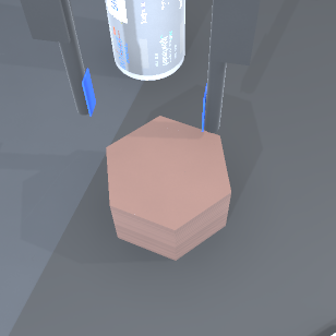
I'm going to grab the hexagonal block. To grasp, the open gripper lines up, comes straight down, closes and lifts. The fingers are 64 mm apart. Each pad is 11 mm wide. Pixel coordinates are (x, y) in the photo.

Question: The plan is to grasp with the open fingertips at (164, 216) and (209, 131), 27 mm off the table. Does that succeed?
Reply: No.
